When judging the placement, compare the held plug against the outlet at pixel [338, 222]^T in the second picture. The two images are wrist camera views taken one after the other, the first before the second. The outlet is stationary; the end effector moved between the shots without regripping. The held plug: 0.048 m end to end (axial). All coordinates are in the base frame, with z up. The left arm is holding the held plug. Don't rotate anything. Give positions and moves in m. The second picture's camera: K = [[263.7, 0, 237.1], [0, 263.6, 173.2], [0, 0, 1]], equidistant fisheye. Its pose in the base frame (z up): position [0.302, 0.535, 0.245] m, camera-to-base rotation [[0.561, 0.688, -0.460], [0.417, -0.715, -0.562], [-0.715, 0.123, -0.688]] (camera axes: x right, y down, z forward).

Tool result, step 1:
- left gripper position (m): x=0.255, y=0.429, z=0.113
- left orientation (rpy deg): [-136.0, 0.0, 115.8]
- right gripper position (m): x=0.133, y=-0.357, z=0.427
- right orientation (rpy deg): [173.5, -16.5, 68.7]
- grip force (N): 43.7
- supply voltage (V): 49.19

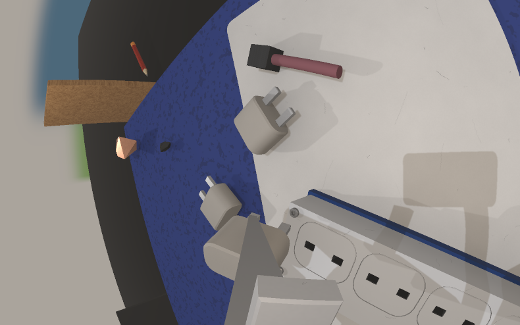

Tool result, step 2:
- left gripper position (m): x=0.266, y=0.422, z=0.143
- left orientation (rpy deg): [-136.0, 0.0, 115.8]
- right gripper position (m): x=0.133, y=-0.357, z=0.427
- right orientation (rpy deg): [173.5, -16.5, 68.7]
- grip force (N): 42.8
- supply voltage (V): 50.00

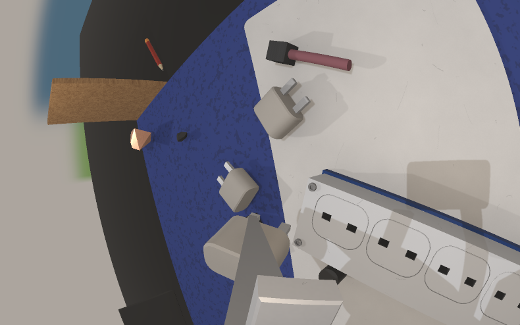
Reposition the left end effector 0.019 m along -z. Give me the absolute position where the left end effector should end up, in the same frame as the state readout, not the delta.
x=0.266, y=0.422, z=0.124
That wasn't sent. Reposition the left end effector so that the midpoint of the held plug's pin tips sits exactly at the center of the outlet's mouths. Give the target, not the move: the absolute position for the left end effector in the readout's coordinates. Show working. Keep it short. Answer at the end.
Now at x=0.266, y=0.422, z=0.143
Move by x=0.028, y=0.012, z=-0.045
x: 0.266 + 0.028 = 0.294
y: 0.422 + 0.012 = 0.434
z: 0.143 - 0.045 = 0.098
Final answer: x=0.294, y=0.434, z=0.098
